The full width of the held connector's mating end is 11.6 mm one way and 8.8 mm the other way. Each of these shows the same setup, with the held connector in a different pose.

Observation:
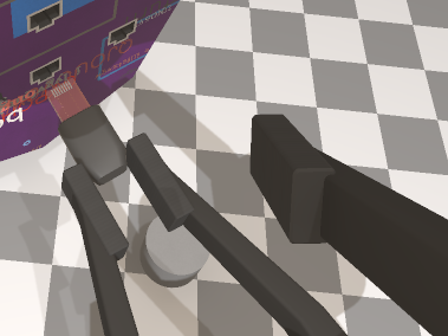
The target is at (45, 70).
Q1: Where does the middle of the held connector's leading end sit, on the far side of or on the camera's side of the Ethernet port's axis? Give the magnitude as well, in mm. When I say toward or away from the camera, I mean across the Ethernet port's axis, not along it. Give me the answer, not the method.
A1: 1.4 mm to the camera's side

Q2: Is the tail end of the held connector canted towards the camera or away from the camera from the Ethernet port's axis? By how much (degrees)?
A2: 0 degrees

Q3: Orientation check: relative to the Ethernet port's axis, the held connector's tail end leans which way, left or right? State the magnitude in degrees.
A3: 5 degrees left

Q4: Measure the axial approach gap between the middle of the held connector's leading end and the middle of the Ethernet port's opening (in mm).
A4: 10.5

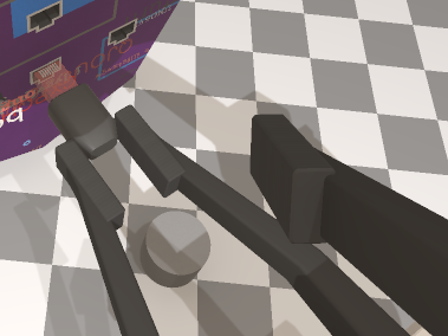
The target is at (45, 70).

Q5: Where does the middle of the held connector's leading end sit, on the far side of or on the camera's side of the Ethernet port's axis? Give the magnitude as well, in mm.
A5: 0.0 mm

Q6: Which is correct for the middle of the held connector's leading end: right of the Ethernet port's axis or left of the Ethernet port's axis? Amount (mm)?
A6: 0.1 mm right

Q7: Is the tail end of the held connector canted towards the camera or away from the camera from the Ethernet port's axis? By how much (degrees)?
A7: 0 degrees

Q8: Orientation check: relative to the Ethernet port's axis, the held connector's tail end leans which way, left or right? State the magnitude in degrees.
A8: 0 degrees

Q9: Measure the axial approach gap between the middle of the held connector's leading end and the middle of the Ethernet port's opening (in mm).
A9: 0.2

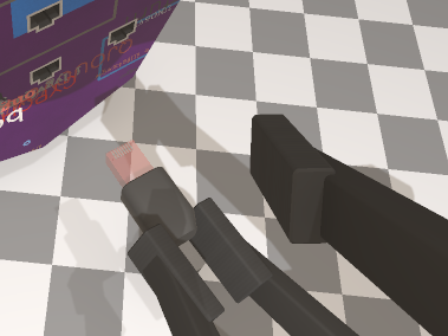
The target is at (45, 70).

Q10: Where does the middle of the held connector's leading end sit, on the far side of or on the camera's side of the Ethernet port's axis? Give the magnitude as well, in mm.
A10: 4.4 mm to the far side

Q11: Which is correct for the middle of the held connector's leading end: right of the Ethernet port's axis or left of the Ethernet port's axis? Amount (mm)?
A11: 4.0 mm right

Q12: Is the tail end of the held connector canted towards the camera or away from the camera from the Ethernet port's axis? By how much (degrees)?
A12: 6 degrees towards

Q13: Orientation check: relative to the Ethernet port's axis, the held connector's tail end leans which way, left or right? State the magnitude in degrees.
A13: 2 degrees left

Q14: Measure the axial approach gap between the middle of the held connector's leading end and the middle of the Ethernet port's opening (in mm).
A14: 42.3

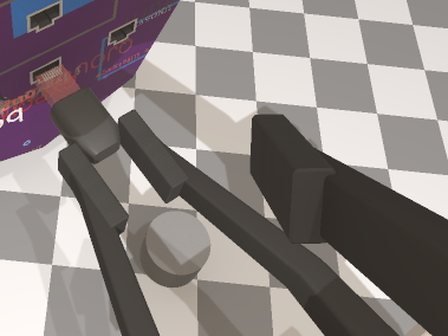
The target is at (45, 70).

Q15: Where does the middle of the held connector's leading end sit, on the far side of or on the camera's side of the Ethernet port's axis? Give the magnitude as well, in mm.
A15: 0.0 mm

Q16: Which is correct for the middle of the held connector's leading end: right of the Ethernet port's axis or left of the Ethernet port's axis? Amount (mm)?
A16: 0.0 mm

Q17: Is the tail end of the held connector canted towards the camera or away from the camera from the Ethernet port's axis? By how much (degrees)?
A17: 0 degrees

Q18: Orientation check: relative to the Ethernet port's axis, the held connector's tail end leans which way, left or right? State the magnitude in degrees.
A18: 0 degrees

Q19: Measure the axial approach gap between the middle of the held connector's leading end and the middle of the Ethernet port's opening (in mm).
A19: 2.1

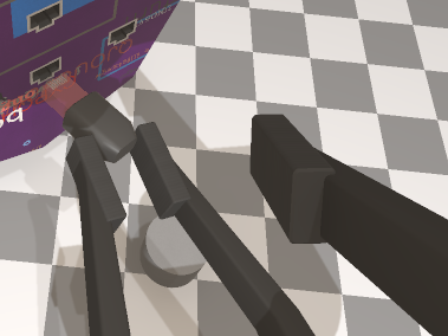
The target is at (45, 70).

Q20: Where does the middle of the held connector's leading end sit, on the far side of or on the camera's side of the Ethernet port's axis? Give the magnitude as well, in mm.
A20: 4.0 mm to the far side

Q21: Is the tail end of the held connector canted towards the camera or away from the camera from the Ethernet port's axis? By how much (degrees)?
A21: 3 degrees away

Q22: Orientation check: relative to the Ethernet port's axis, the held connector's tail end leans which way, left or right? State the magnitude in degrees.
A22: 11 degrees right

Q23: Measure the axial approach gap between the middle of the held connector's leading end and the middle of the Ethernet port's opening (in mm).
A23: 4.3

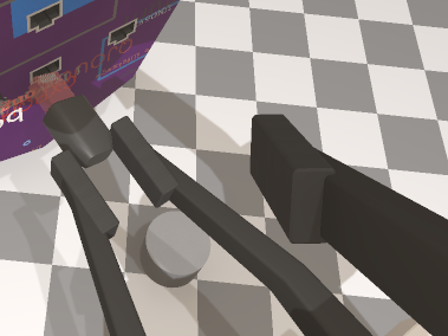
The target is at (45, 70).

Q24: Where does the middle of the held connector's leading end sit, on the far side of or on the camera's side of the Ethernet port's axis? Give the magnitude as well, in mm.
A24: 3.1 mm to the far side

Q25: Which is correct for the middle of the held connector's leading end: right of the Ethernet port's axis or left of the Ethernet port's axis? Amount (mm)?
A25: 3.0 mm left

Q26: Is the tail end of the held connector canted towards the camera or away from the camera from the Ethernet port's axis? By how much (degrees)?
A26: 2 degrees away

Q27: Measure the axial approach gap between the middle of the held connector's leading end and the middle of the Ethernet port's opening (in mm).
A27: 0.4

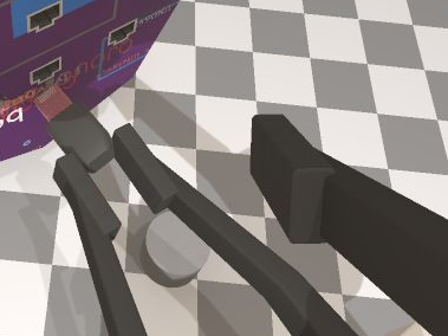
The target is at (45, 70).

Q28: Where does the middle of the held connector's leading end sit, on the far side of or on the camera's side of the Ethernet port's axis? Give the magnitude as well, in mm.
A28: 15.6 mm to the far side

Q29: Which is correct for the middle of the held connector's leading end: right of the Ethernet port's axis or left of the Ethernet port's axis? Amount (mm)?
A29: 5.6 mm left

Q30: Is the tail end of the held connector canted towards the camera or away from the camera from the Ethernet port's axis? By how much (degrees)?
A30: 10 degrees towards

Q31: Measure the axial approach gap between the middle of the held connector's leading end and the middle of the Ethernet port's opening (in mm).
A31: 0.9

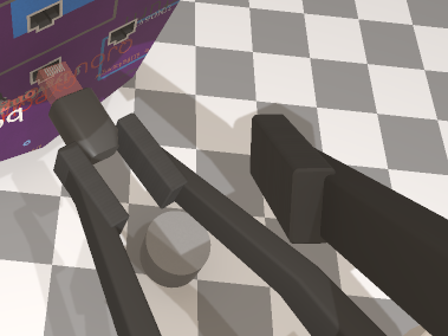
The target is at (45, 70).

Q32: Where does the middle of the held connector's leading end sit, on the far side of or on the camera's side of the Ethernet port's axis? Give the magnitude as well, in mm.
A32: 4.0 mm to the camera's side

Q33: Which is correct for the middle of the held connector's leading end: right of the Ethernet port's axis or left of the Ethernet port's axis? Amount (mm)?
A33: 1.4 mm right

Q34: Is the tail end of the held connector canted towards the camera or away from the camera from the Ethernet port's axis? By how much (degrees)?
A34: 3 degrees away

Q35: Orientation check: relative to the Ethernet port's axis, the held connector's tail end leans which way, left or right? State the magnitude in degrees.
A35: 4 degrees left

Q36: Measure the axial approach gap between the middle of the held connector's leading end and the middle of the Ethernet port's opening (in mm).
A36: 3.1
